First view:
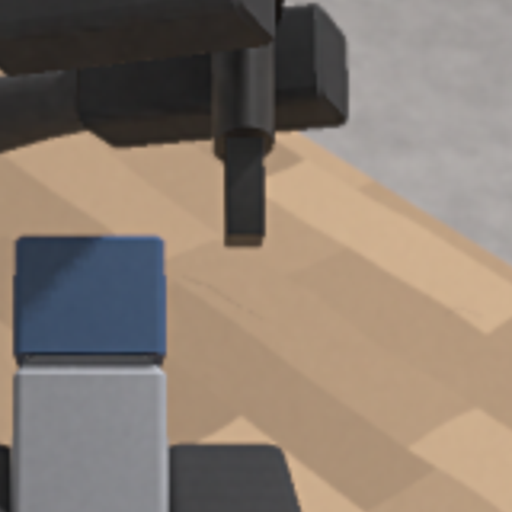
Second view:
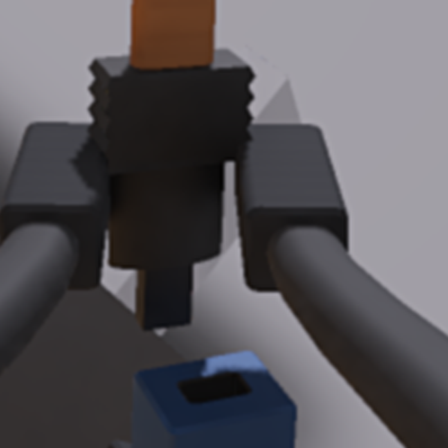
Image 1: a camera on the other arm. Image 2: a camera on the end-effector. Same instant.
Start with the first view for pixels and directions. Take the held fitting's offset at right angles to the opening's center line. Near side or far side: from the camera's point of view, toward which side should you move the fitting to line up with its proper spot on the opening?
Near side

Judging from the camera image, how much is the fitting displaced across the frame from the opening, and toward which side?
11.2 mm toward the right

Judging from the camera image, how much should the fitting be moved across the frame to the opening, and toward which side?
11.2 mm toward the left

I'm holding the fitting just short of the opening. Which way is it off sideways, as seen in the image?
Right.
